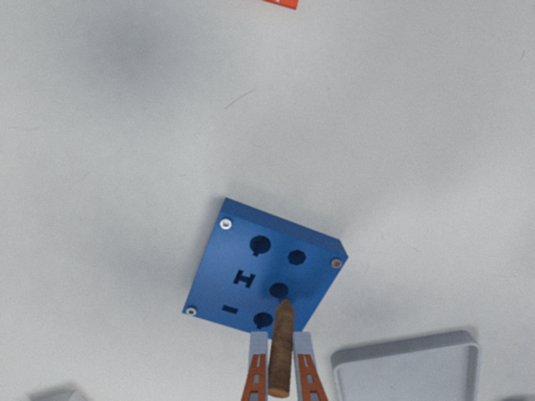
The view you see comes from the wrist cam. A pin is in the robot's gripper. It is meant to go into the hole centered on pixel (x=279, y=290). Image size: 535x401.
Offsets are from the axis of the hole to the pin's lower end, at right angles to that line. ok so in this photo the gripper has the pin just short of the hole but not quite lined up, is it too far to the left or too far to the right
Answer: too far to the right

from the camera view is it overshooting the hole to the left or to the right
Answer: to the right

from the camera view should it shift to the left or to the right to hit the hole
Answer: to the left

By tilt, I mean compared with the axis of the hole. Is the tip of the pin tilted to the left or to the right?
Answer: The tip is tilted to the right.

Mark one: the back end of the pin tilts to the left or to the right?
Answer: left

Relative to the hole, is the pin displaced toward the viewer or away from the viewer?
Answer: Away from the viewer

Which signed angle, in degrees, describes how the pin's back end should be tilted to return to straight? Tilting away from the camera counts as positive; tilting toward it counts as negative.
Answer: -13°
